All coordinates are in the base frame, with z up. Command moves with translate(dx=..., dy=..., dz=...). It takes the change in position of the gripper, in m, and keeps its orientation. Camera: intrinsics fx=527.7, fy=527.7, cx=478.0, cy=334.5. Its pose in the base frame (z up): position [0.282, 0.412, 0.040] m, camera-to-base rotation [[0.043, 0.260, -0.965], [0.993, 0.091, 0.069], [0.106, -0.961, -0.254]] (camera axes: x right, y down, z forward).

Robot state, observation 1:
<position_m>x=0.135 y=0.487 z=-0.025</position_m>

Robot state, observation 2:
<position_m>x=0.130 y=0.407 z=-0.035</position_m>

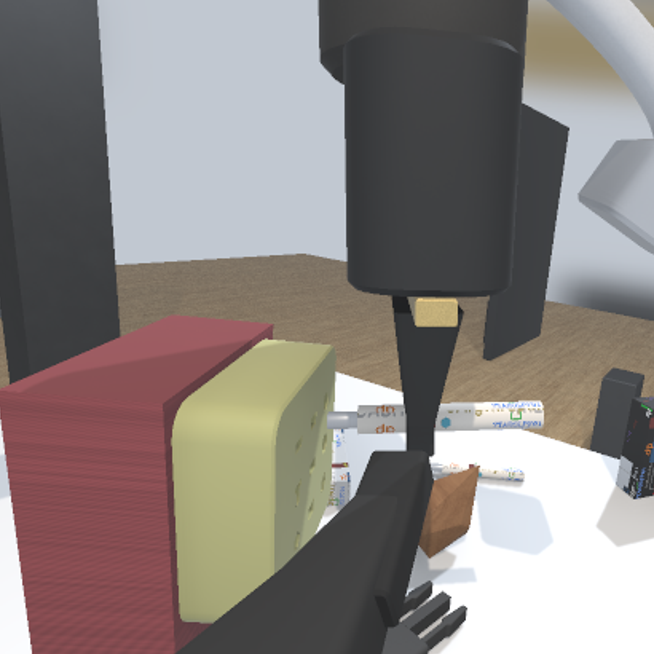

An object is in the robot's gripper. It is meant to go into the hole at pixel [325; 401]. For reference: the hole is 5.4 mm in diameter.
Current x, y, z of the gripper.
x=0.130 y=0.407 z=-0.035
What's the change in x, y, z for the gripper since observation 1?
x=-0.005 y=-0.080 z=-0.010
